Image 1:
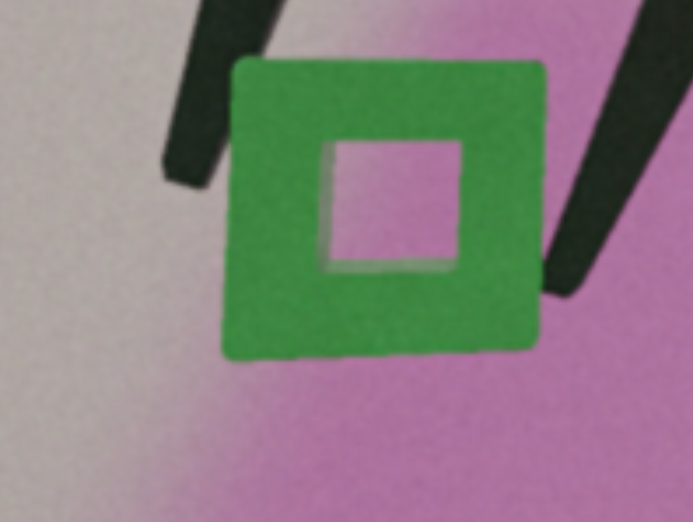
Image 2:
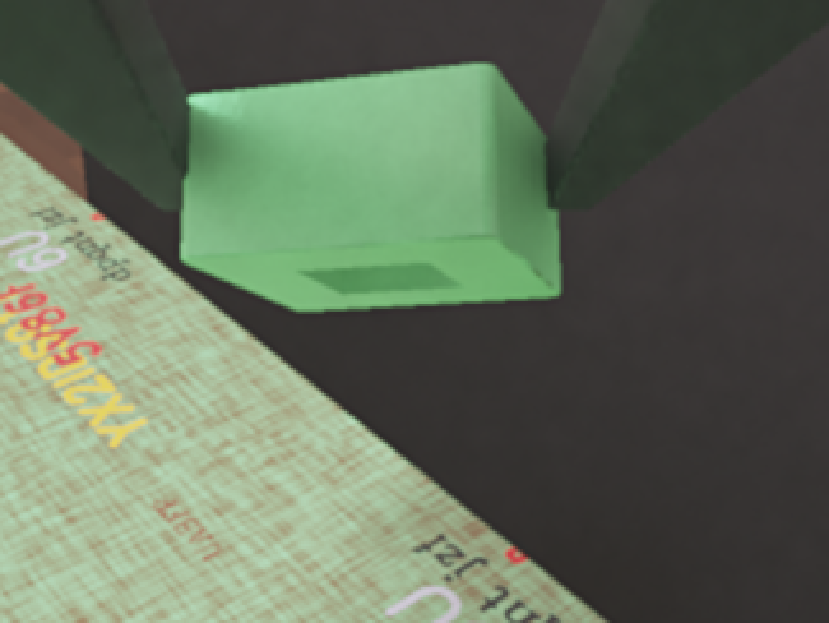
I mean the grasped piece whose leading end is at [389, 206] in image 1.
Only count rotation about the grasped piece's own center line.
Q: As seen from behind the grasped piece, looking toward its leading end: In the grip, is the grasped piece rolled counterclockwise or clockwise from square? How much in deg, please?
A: 18 degrees clockwise
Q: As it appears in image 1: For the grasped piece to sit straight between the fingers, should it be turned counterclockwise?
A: No
